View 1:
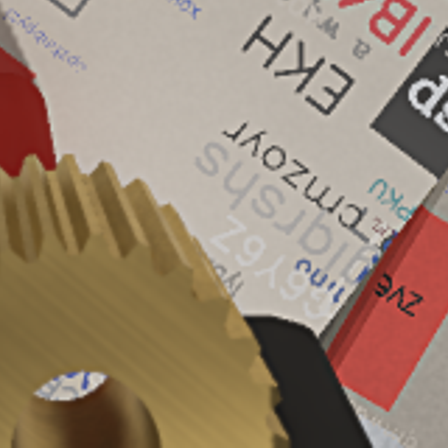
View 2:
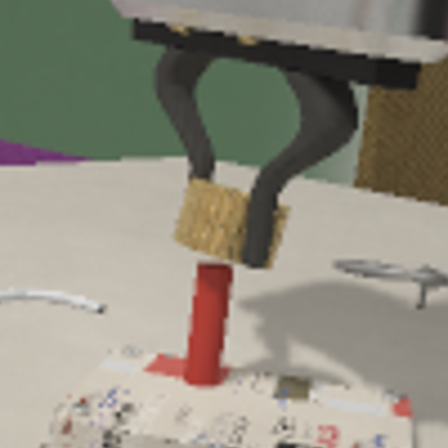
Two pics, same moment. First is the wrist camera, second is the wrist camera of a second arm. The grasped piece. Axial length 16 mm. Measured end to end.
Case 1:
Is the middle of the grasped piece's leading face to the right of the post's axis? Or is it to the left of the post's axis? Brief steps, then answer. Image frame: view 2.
Leading end at (222, 253), post at (215, 265)
Gap along the axis ≈ 3.6 mm
Pushed straight on, it lands at (220, 267)
Its miss has a component of 4.6 px to the right
Scale that way ≈ 4.0 px/mm
Offset = 4.6 / 4.0 = 1.2 mm
=> Right

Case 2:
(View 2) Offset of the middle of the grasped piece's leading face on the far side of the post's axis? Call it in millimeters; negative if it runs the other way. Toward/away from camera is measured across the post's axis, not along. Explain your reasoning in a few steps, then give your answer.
View 2: leading end at (222, 253), post at (215, 265)
View 1: leading end at (59, 331), post at (24, 299)
Let g be the gap along the axis, d the offset away from view 2's camera, and s the offset to the right in view 2
s ≈ 1.2 mm
In view 2 it looks 3.1 mm out along the axis: 0.98 g + 0.21 d = 3.1
In view 1 it looks 2.4 mm across the axis (right is positive): -0.81 d + 0.58 s = 2.4
Solving: g = 3.6 mm, d = -2.1 mm
=> -2.1

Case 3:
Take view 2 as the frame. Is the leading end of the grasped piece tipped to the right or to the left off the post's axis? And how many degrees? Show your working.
Leading end at (222, 253)
10 mm back along its center line: (233, 215)
If it were straight, that would be at (227, 214)
The difference has a component of 6.9 px to the right
At about 4.05 px/mm, that's 6.9 / 4.05 = 1.7 mm
Its tail end leans asin(1.7 / 10) = 10° that way, so its leading end points to the left
=> 10° left

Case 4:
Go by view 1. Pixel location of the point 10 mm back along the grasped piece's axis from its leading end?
(75, 404)

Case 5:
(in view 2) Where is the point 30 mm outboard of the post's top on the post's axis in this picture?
(230, 146)

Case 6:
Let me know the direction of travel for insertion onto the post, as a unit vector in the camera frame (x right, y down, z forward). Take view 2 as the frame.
[-0.12, 0.97, 0.22]

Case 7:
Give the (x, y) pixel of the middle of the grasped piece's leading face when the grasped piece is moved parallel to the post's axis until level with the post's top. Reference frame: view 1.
(54, 300)

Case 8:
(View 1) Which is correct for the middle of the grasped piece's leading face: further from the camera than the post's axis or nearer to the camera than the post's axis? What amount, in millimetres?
0.4 mm further
